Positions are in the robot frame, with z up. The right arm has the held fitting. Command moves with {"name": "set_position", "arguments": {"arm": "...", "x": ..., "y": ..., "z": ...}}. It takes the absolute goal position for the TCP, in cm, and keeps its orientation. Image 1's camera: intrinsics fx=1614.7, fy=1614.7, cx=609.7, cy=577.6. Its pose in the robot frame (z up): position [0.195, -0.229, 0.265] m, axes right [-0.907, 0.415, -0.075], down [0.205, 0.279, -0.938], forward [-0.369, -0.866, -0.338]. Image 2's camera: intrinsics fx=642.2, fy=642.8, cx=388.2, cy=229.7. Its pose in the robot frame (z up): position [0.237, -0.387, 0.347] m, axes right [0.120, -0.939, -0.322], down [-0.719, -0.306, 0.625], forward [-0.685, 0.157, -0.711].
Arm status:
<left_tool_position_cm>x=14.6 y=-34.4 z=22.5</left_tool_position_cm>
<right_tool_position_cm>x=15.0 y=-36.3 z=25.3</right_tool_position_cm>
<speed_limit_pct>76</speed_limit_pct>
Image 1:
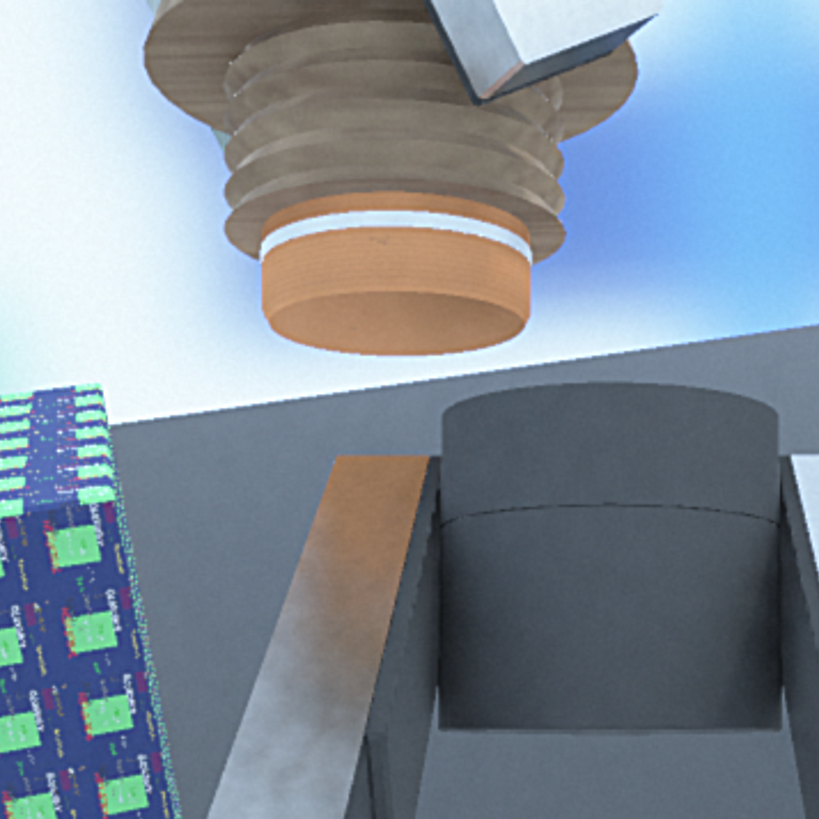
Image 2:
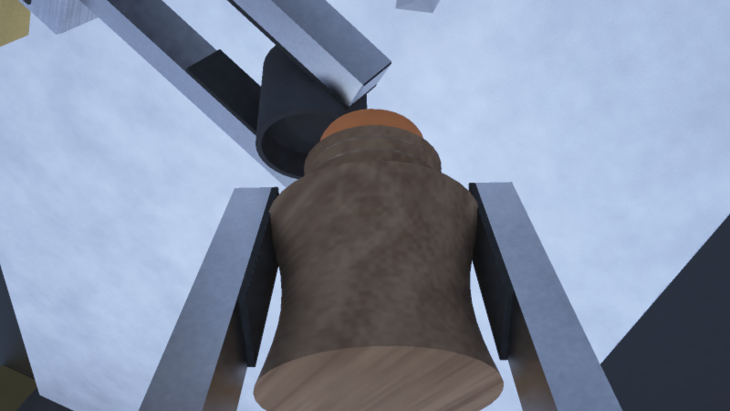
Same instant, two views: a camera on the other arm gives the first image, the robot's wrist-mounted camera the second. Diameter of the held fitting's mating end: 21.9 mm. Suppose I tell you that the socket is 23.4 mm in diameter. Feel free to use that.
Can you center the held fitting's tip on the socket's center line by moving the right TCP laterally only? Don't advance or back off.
{"name": "set_position", "arguments": {"arm": "right", "x": 13.6, "y": -35.0, "z": 25.5}}

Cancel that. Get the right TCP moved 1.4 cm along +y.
{"name": "set_position", "arguments": {"arm": "right", "x": 15.0, "y": -34.9, "z": 25.3}}
